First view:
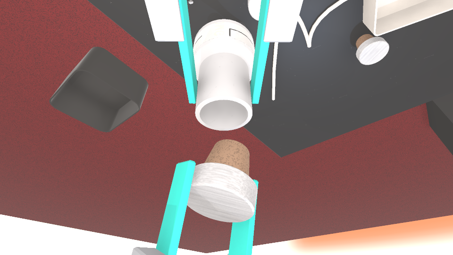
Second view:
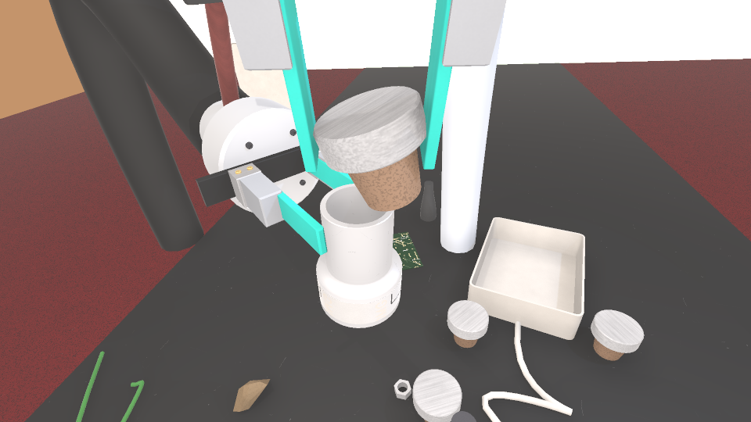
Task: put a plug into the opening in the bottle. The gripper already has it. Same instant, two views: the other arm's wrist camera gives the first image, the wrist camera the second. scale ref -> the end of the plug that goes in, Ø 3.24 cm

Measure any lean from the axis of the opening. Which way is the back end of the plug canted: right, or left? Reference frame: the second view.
It's canted left.
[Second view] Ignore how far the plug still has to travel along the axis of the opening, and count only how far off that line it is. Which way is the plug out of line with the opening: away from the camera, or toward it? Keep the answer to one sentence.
It is out of line toward the camera.
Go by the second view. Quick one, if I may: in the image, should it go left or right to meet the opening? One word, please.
left
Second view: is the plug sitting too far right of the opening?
yes
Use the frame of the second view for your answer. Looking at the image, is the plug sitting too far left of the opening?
No
